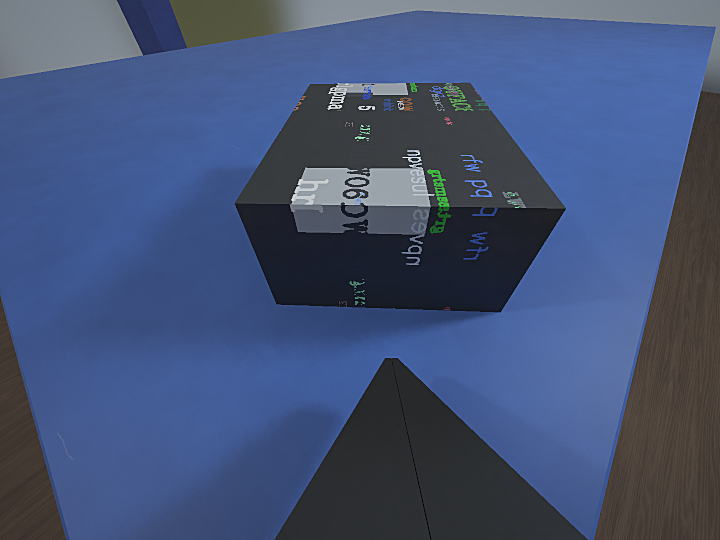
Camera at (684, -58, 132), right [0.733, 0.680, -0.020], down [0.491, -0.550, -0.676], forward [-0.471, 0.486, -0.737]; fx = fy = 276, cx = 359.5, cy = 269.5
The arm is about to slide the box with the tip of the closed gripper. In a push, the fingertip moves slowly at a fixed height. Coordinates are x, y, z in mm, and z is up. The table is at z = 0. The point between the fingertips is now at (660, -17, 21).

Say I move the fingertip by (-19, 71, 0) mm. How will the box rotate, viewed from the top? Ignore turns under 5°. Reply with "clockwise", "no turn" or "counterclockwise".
counterclockwise
